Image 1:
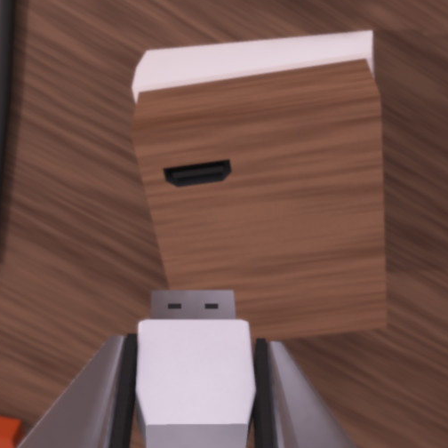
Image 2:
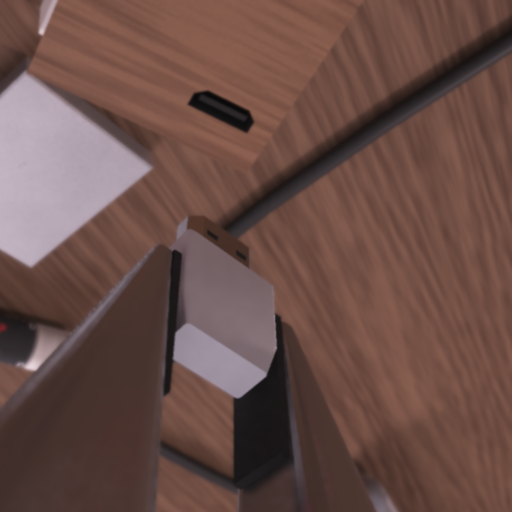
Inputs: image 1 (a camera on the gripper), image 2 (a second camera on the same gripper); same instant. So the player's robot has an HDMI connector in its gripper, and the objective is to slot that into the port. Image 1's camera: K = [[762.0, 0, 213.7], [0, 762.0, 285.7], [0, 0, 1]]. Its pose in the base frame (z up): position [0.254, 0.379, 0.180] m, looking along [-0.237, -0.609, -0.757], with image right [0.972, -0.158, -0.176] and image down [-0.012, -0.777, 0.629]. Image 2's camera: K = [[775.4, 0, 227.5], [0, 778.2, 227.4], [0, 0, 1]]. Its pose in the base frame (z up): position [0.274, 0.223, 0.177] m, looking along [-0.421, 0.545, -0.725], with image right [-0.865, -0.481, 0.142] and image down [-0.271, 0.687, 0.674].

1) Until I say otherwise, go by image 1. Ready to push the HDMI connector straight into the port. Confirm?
Not yet. Tilt the HDMI connector's back end 3 degrees left and 3 degrees towards the camera, pivoting on its tip. Roll it 12 degrees counterclockwise, as seen from its back end. Then slide it straight in.
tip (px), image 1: (192, 298)
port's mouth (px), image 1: (198, 174)
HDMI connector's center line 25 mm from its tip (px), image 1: (195, 412)
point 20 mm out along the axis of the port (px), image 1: (195, 225)
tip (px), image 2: (218, 239)
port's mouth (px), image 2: (223, 109)
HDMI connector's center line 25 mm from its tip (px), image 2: (214, 338)
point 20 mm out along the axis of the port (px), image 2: (221, 161)
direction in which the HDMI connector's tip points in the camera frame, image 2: [0.01, -0.56, 0.83]
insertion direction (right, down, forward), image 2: [0.01, -0.62, 0.79]
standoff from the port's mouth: 43.5 mm
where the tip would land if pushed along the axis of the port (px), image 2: (222, 110)
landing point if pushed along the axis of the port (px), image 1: (198, 172)
